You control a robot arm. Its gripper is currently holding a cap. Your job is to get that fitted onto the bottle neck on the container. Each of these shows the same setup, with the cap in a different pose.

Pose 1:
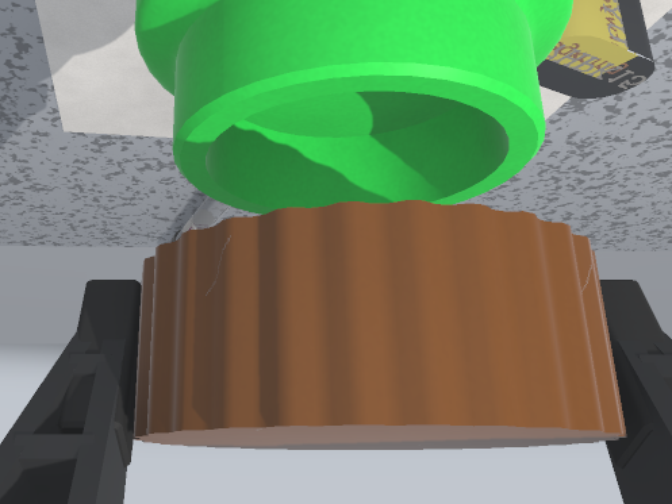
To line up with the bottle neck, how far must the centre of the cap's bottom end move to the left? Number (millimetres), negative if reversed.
-0.2
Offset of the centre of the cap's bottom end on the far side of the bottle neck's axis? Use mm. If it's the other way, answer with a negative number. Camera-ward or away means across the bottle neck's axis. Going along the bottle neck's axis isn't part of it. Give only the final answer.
0.1
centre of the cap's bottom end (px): (358, 276)
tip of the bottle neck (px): (353, 164)
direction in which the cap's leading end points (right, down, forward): [0.00, -0.94, 0.35]

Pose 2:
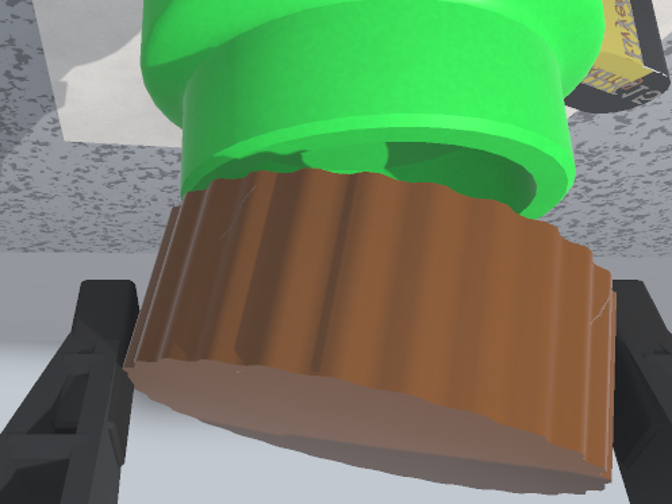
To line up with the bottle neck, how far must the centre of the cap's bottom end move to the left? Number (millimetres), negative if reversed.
0.1
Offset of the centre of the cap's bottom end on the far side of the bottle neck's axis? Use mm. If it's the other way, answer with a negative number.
3.0
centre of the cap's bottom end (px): (375, 276)
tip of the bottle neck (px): (370, 208)
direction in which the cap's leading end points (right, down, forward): [0.23, -0.88, 0.41]

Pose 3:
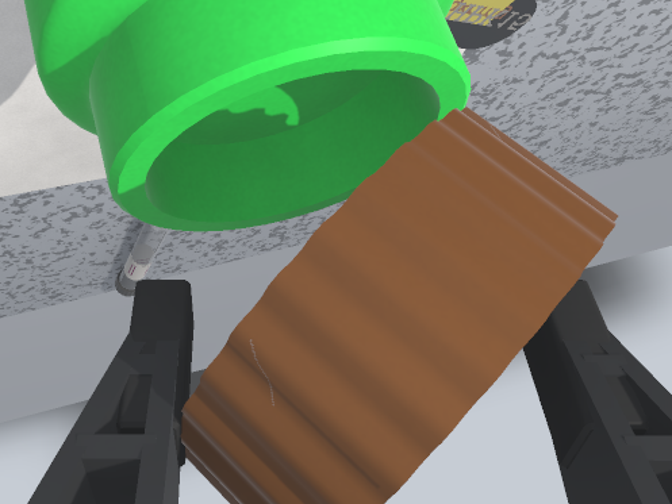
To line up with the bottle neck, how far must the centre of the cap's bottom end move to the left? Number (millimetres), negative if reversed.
-0.6
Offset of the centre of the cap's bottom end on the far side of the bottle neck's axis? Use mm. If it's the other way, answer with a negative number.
2.9
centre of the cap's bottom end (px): (329, 283)
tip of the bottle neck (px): (293, 157)
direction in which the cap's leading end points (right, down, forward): [-0.72, -0.62, 0.31]

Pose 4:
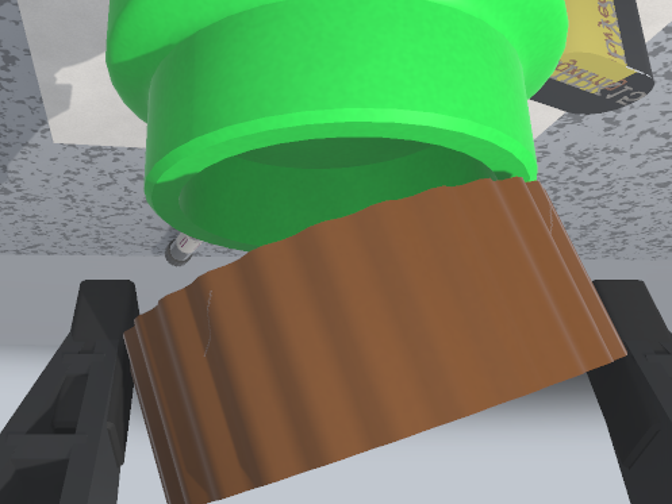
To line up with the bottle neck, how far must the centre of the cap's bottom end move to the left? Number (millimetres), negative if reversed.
-0.8
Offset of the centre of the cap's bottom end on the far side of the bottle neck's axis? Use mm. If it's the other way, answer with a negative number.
3.1
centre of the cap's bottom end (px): (332, 278)
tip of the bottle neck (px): (335, 205)
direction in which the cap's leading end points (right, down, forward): [-0.31, -0.89, 0.32]

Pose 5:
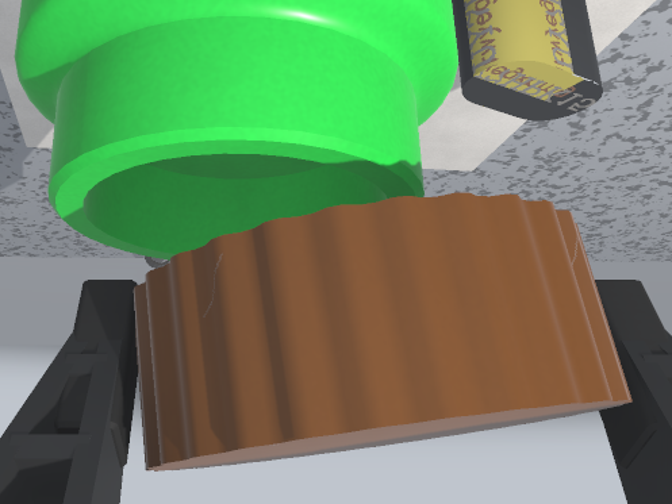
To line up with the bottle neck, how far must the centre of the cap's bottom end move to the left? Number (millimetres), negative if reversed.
14.9
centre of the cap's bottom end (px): (348, 276)
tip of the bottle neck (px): (236, 216)
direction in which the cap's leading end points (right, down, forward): [-0.13, -0.92, 0.36]
